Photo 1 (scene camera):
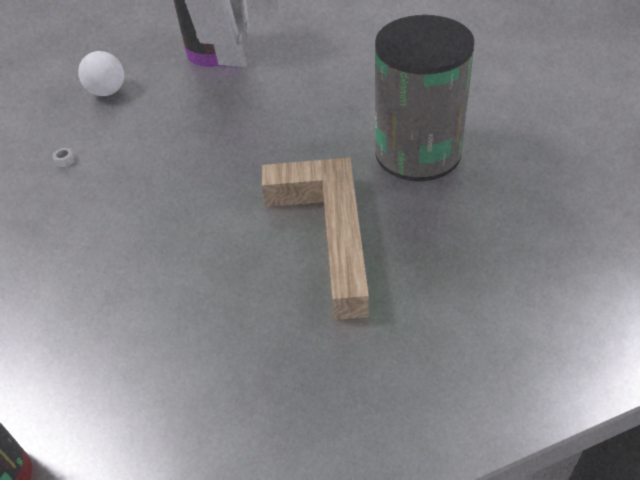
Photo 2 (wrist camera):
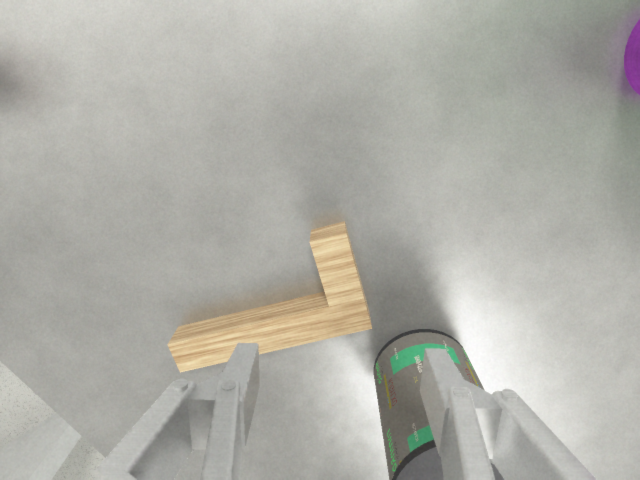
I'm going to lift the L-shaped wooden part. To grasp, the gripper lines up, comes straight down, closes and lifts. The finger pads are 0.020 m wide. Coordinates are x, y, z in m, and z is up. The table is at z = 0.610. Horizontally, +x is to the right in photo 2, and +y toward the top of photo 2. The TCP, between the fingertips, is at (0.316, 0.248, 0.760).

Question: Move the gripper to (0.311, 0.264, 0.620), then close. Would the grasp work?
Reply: No.

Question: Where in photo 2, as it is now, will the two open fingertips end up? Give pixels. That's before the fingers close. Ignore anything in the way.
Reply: (280, 216) and (373, 219)

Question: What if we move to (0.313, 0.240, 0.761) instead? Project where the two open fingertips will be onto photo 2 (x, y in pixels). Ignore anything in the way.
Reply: (249, 386) and (411, 391)

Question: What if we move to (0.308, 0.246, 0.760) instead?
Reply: (237, 370) and (399, 375)

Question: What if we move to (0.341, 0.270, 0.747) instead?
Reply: (324, 299) and (484, 303)

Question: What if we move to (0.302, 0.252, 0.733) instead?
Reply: (235, 318) and (377, 322)

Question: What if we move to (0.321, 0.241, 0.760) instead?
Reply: (272, 380) and (433, 385)

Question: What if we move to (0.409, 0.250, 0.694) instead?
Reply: (457, 286) and (578, 289)

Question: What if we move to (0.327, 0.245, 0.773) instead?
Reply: (285, 394) and (460, 400)
